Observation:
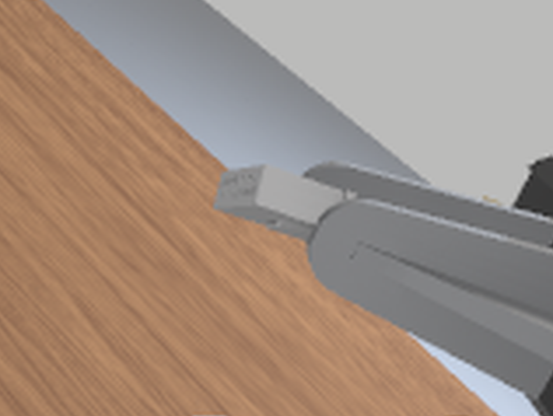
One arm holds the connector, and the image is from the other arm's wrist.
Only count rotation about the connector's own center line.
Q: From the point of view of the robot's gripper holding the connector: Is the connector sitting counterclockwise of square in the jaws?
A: No

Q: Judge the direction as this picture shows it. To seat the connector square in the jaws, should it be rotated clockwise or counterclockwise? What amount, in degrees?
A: Clockwise, 28.3 degrees

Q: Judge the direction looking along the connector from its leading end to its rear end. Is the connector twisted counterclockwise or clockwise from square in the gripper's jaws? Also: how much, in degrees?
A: Counterclockwise, 28.3 degrees

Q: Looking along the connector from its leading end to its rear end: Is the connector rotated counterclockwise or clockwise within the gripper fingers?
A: Counterclockwise
